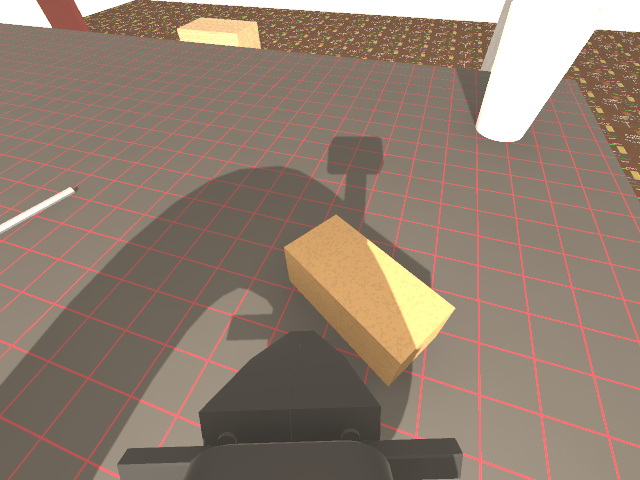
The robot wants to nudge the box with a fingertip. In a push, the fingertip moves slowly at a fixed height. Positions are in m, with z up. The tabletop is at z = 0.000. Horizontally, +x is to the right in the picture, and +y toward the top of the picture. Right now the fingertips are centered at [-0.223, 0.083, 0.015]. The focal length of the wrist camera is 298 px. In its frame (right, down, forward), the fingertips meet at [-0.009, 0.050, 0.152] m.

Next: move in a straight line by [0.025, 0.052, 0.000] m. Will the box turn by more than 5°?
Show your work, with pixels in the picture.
The push goes from [302, 337] to [345, 255].
In the picture, it goes mostly up.
The center of mass is at [359, 292].
The push's line passes left of the center of mass.
Pushing up, left of the center of mass, turns it clockwise.
Answer: Yes.

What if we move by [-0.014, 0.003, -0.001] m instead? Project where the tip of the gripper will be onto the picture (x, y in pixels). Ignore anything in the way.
[275, 333]

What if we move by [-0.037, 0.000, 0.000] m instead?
[230, 337]

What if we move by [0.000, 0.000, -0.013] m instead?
[304, 346]

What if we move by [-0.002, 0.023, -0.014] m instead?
[302, 309]

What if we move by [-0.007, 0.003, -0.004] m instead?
[290, 333]
